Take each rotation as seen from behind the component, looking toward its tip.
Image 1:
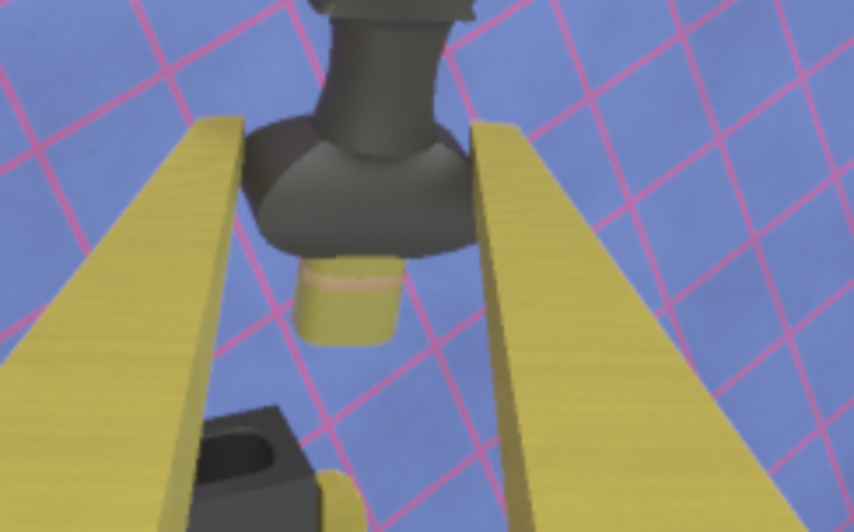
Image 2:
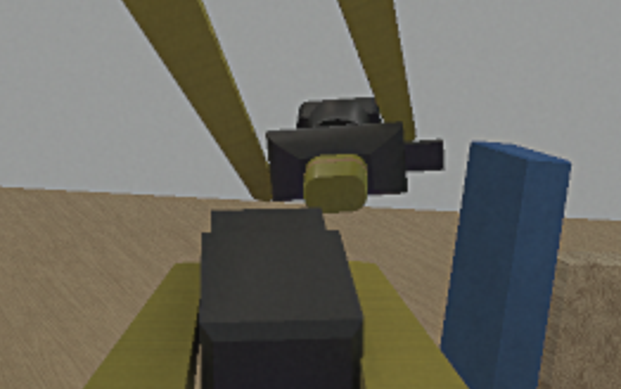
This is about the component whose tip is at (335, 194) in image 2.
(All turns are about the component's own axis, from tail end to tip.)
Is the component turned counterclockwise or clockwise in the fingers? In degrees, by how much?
counterclockwise, 16 degrees
